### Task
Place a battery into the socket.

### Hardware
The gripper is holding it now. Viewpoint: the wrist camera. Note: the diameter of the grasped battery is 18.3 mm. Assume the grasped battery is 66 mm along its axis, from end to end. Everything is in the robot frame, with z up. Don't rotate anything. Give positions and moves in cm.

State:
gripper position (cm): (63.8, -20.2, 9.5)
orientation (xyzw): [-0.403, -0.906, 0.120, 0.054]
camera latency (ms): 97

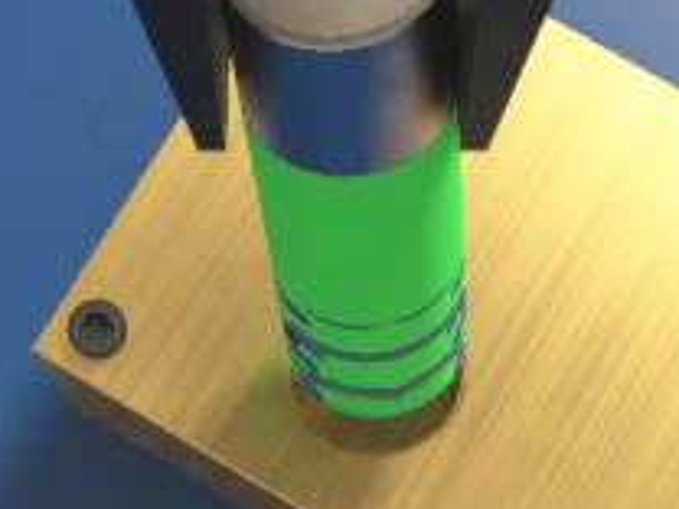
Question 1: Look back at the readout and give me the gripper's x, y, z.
(63.8, -20.2, 9.5)
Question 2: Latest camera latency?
97 ms
